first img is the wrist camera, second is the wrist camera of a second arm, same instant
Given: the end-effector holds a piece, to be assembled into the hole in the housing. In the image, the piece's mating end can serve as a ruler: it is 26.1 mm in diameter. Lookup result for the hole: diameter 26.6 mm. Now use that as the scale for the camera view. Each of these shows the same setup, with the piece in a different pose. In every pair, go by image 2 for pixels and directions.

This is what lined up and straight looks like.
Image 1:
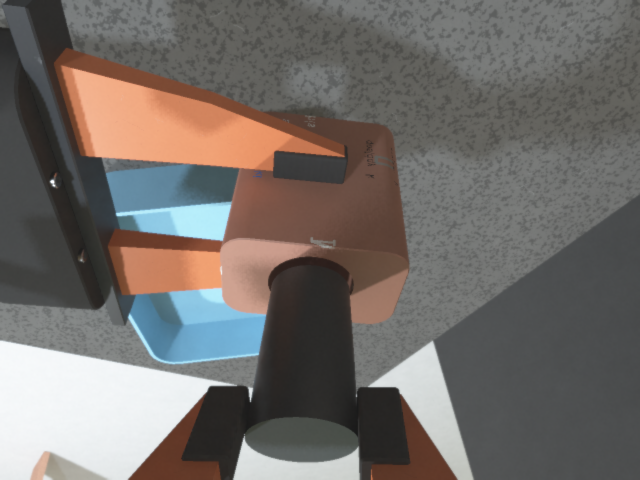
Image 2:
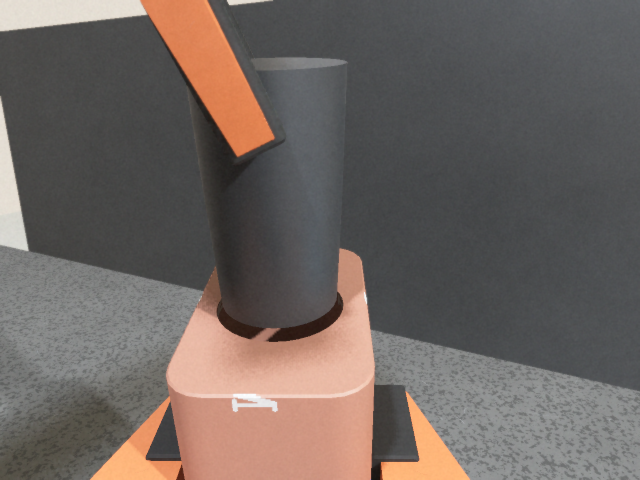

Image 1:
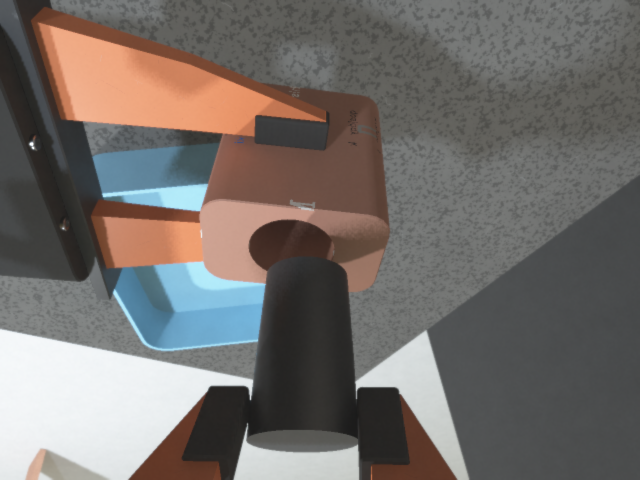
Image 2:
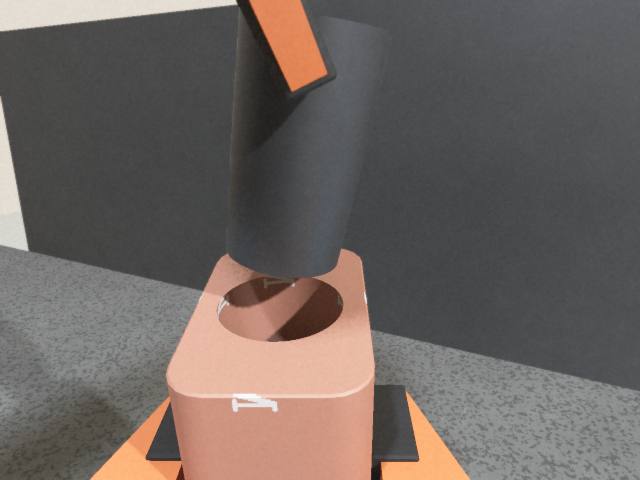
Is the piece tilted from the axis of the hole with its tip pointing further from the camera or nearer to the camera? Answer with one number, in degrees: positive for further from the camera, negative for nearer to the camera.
-1
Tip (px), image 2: (282, 252)
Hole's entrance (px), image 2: (280, 304)

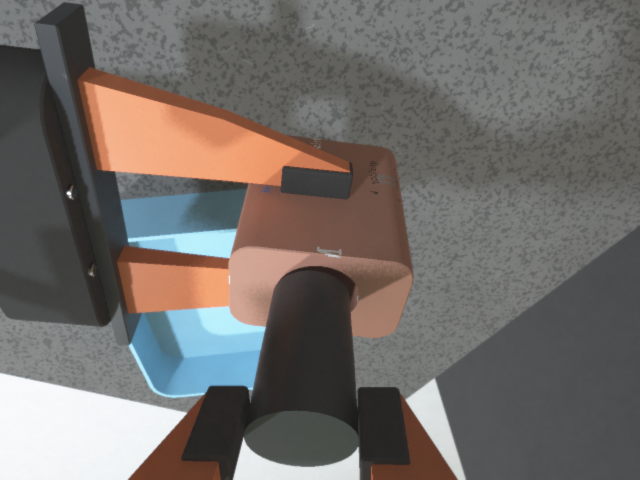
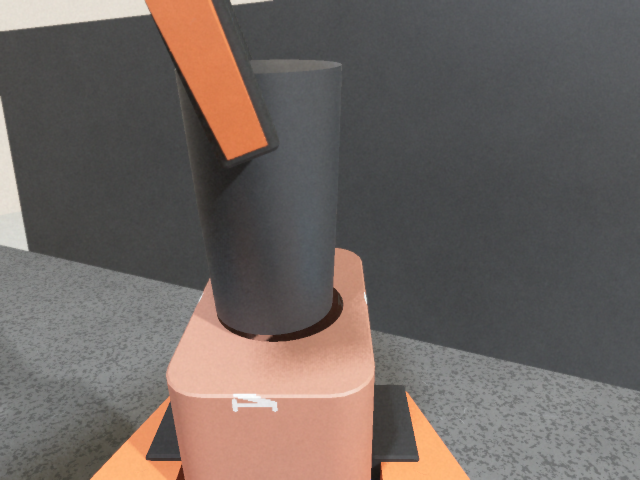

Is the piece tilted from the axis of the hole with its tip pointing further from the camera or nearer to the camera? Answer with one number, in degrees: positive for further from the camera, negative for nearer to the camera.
0
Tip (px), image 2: (274, 301)
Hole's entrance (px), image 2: (280, 304)

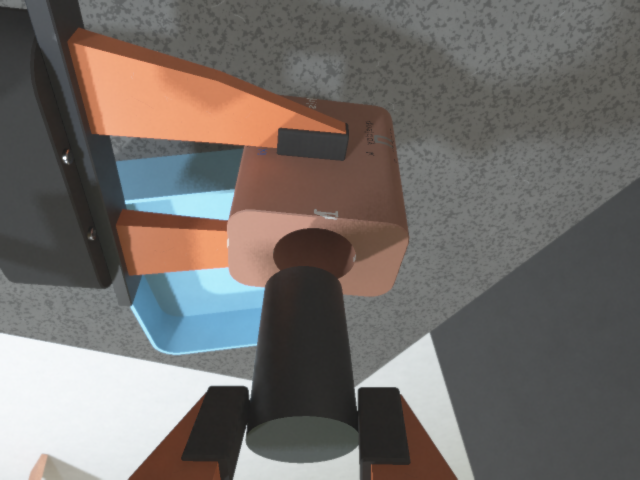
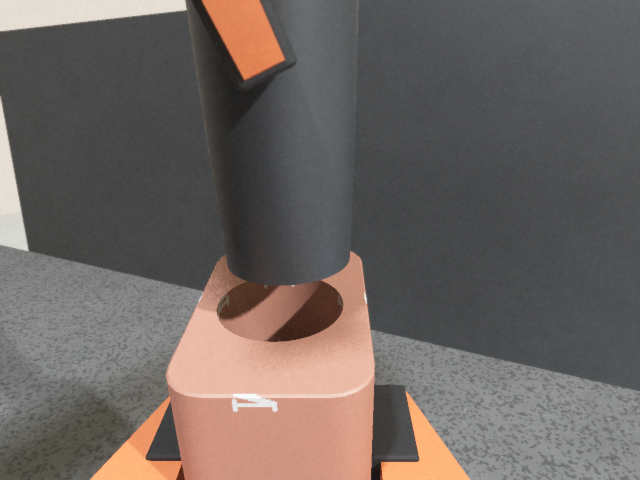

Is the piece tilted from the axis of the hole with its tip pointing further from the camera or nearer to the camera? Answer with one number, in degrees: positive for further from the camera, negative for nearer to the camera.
-2
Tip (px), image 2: (288, 257)
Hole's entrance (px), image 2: (280, 304)

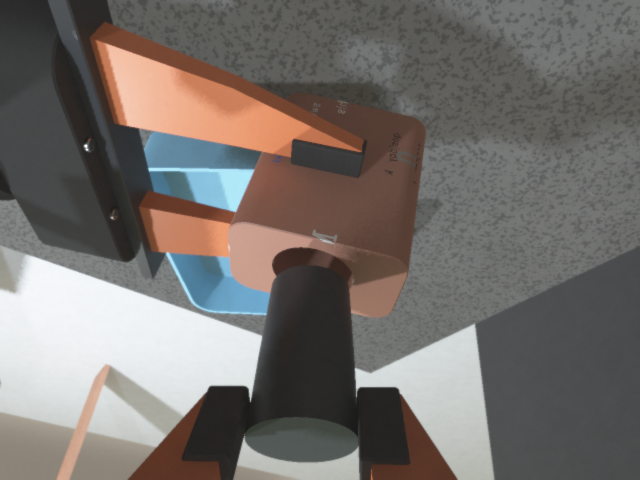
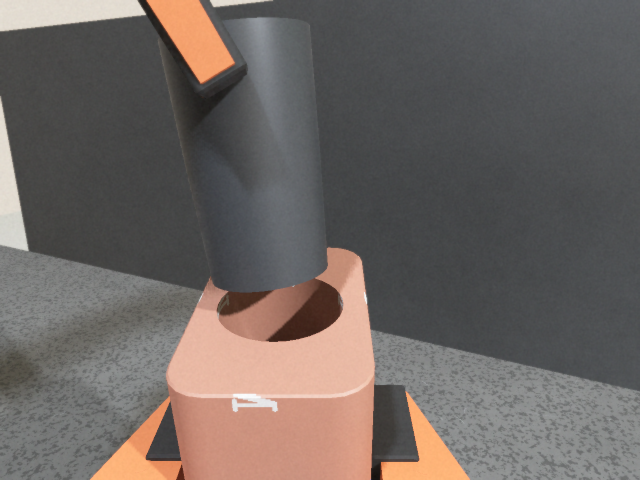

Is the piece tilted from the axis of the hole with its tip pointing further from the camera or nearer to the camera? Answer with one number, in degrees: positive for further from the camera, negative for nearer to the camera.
-11
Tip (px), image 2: (270, 271)
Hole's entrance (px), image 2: (280, 304)
